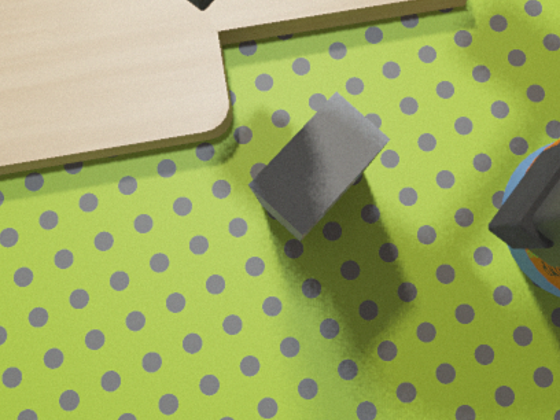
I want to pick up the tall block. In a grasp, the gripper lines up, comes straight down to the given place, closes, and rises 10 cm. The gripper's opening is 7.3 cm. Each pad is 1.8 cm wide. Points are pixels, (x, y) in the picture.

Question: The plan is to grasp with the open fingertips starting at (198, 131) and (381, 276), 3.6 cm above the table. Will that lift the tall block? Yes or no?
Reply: Yes
